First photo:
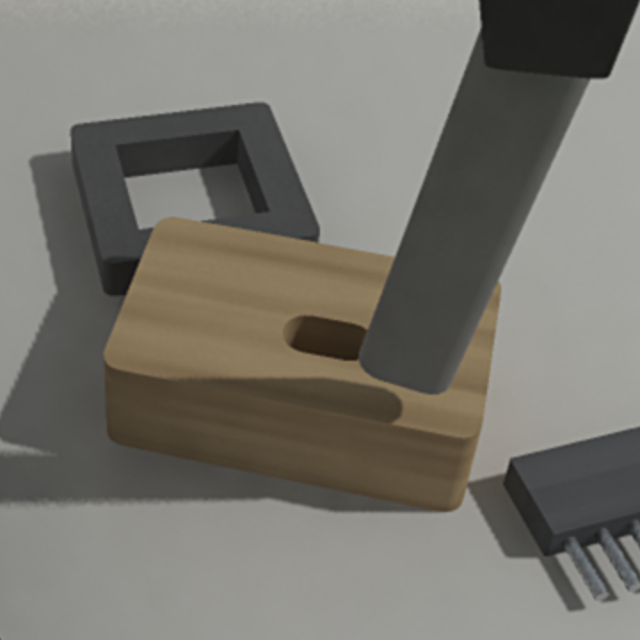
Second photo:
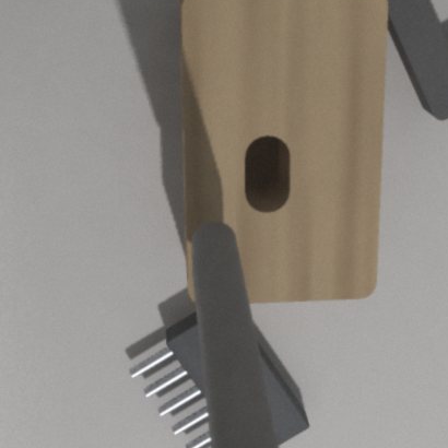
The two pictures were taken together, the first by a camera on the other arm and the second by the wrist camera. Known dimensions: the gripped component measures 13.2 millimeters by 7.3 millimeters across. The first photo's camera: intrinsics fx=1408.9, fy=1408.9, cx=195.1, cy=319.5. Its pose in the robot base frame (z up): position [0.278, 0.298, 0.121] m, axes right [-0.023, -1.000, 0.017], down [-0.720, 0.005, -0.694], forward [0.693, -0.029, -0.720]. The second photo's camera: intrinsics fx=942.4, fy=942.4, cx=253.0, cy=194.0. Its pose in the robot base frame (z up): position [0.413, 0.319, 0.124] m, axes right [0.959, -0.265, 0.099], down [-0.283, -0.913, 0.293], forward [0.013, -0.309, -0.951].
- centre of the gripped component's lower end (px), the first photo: (405, 367)
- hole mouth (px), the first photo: (328, 337)
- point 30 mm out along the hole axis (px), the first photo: (348, 180)
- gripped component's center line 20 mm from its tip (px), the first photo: (447, 265)
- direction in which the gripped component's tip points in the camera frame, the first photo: [-0.16, 0.67, 0.73]
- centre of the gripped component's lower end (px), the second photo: (214, 256)
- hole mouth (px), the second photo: (267, 174)
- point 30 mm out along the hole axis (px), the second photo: (292, 233)
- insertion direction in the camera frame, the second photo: [-0.10, -0.29, 0.95]
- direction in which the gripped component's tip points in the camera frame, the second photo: [-0.11, -0.43, 0.90]
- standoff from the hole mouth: 7.2 mm
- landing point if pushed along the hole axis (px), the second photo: (211, 241)
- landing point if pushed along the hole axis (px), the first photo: (398, 402)
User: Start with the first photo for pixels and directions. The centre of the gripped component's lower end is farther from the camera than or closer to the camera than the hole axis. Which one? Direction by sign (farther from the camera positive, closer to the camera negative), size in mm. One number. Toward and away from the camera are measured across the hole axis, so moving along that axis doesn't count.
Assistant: -10.2
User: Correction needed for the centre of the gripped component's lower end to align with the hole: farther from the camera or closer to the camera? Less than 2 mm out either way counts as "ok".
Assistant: farther
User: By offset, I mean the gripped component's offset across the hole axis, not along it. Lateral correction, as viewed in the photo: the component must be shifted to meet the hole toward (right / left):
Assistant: Left
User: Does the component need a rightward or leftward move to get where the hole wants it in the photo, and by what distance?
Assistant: Leftward, 11.3 mm
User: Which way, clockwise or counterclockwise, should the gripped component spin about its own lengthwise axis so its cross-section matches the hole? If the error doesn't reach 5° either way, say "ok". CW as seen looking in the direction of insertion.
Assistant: ok
